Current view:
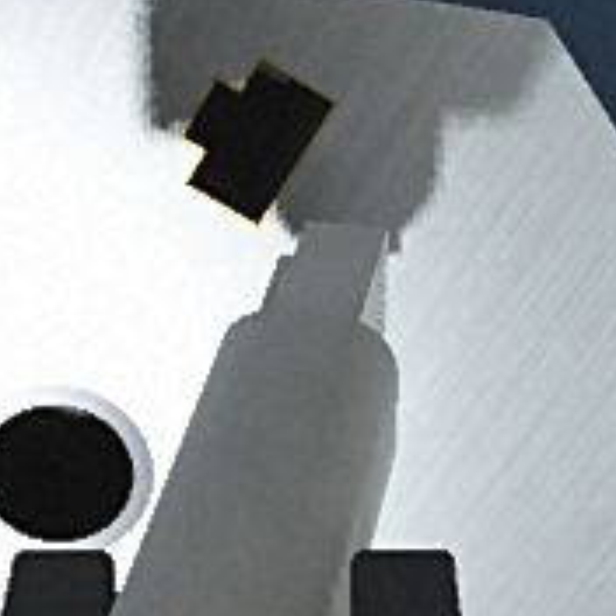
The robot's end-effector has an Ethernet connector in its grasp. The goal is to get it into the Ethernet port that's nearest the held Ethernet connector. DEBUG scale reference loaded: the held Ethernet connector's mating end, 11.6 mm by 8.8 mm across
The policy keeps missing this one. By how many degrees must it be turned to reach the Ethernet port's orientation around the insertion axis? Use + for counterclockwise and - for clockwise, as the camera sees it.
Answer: -32°
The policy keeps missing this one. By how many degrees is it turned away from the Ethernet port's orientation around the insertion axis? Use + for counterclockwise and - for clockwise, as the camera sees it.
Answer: 32°
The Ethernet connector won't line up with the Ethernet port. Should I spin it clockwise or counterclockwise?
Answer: Spin it 32° clockwise.
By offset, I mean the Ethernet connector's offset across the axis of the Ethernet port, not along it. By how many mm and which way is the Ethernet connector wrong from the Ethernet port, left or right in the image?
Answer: 4.3 mm right
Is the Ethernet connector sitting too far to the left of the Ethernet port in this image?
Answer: No
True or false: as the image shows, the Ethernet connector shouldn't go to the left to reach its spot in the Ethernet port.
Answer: False
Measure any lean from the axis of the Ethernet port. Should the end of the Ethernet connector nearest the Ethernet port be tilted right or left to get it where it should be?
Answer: left
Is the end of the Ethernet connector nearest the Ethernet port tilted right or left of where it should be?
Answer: right
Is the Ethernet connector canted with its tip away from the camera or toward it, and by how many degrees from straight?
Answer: Tip toward the camera, 10°
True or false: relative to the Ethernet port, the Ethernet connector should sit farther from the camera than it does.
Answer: False
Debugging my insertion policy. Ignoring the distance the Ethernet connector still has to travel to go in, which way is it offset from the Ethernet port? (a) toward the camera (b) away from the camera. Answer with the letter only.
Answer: b
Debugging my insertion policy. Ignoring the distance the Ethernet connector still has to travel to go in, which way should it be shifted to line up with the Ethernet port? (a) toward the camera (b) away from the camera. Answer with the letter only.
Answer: a
